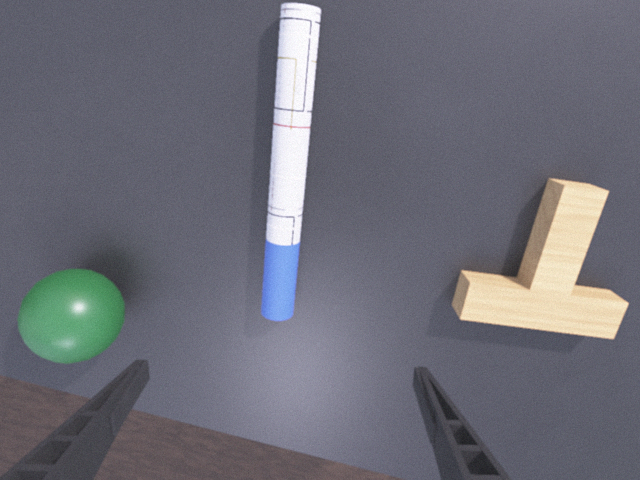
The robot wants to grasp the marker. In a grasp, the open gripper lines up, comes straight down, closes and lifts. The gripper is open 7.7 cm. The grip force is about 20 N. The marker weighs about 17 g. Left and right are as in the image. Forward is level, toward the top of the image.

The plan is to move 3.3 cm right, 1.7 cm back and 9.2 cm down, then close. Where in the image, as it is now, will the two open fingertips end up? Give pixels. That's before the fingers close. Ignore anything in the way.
[287, 285] and [439, 289]

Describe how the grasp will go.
A finger hits the marker on the way in.

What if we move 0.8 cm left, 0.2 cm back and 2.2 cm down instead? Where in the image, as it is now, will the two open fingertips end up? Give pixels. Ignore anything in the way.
[151, 334] and [376, 339]

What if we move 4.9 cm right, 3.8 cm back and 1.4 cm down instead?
[316, 437] and [535, 442]
